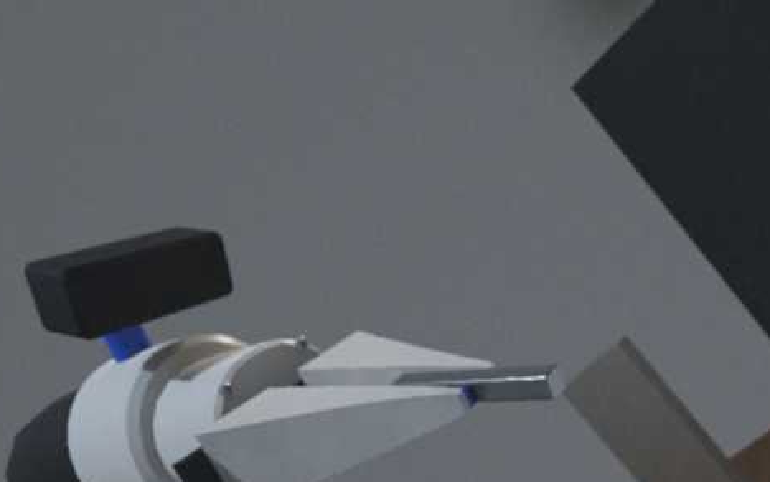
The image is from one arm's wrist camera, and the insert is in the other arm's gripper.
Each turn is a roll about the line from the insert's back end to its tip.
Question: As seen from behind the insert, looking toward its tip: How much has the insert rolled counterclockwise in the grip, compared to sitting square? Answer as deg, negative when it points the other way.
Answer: -4
